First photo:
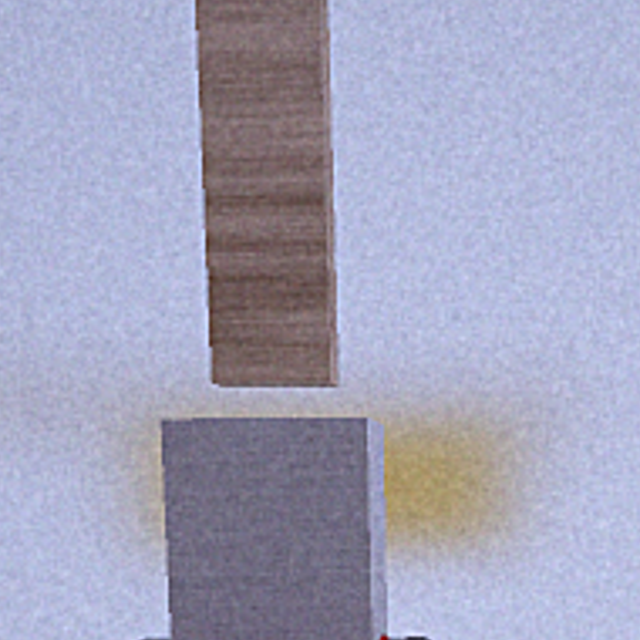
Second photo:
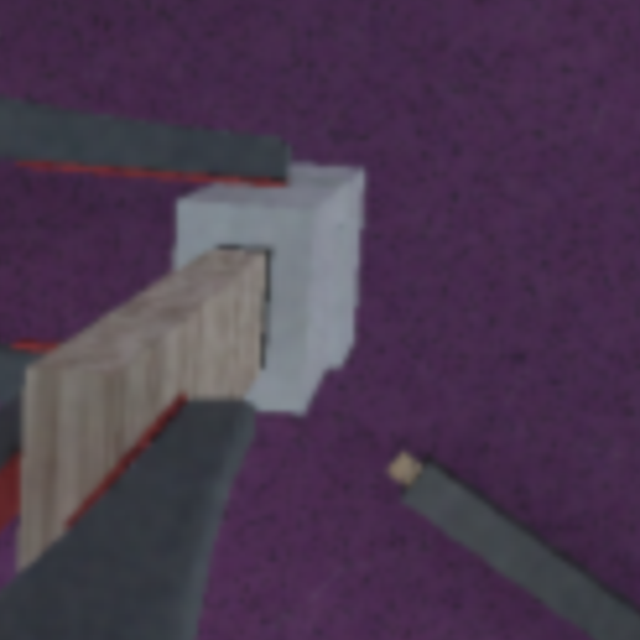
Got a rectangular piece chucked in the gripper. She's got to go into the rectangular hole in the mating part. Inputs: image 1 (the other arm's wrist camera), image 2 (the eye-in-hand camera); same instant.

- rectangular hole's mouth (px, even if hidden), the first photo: [278, 422]
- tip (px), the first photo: [276, 384]
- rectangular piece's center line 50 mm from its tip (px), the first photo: [263, 17]
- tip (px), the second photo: [234, 312]
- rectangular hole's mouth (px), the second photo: [240, 307]
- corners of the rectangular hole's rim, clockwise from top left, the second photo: [216, 243], [272, 248], [265, 370], [209, 366]
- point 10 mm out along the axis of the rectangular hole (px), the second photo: [229, 318]
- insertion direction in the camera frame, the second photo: [0.03, -0.14, 0.99]
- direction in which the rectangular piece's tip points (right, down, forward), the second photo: [0.03, -0.14, 0.99]
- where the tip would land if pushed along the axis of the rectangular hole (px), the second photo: [240, 306]
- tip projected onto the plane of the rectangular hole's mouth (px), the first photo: [277, 422]
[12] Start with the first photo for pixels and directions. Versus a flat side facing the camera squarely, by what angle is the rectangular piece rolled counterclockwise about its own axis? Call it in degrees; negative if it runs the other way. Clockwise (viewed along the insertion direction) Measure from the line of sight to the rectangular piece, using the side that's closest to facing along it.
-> -12
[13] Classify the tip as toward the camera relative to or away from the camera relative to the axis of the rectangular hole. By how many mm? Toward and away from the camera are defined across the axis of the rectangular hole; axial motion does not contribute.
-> 0 mm
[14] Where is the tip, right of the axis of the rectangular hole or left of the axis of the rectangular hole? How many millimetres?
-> 0 mm
